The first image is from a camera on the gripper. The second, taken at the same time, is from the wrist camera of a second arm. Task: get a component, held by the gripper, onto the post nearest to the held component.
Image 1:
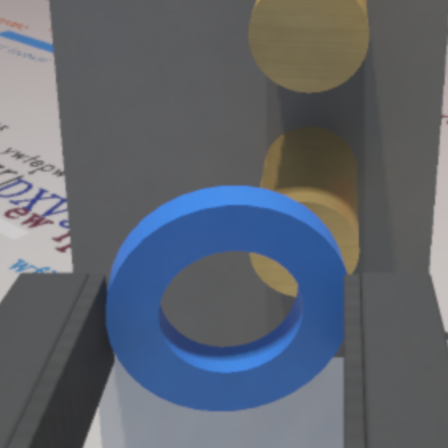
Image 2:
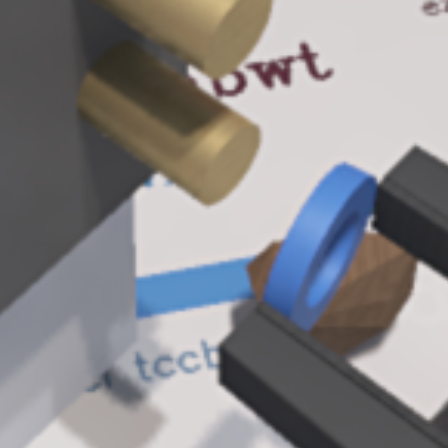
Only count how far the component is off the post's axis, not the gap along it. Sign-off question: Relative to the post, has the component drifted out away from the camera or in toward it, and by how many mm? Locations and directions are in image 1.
In toward the camera, 7.0 mm
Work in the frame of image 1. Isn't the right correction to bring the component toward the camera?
No
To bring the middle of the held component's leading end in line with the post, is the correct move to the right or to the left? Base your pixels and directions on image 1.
right
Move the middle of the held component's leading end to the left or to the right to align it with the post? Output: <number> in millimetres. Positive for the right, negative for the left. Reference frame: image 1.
10.7
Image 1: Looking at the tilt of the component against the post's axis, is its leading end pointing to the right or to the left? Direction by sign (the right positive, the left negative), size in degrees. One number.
-9.8
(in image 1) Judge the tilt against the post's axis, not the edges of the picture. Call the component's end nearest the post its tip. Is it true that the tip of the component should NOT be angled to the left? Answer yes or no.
yes
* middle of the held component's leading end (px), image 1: (229, 289)
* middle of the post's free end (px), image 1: (304, 250)
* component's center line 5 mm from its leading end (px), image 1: (231, 309)
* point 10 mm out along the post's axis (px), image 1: (301, 282)
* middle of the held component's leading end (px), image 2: (304, 244)
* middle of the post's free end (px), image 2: (231, 165)
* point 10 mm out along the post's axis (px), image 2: (270, 193)
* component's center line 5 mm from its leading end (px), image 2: (329, 256)
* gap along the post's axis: 25.5 mm
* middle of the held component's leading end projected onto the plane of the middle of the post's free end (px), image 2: (199, 170)
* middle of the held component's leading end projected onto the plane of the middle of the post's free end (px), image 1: (246, 206)
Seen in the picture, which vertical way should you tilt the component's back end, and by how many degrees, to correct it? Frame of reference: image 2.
Down, 8.2°
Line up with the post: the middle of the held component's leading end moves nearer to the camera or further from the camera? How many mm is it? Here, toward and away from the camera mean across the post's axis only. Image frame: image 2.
12.1 mm further
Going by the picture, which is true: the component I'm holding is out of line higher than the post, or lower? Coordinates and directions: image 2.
lower
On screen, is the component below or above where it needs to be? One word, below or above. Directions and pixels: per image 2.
below
